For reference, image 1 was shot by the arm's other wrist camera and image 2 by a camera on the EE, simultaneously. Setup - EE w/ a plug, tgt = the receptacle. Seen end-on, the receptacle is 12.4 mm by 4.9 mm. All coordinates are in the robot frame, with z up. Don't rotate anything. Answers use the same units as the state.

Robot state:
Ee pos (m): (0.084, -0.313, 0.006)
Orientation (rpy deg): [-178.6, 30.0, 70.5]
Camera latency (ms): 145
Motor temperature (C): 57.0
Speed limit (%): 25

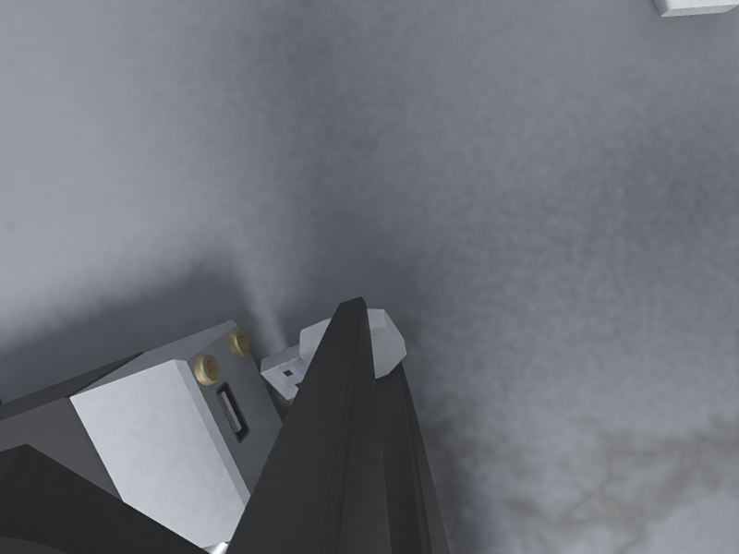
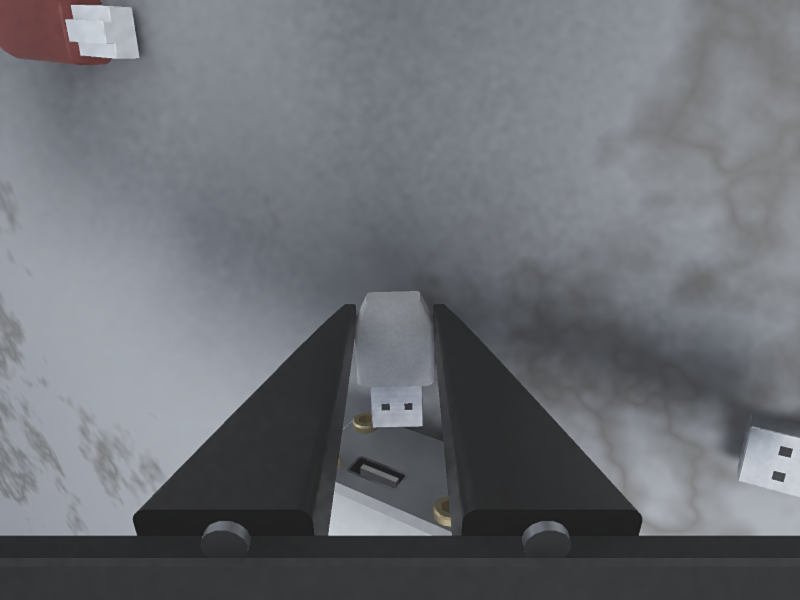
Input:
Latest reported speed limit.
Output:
25%
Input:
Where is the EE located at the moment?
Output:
(0.084, -0.313, 0.006)
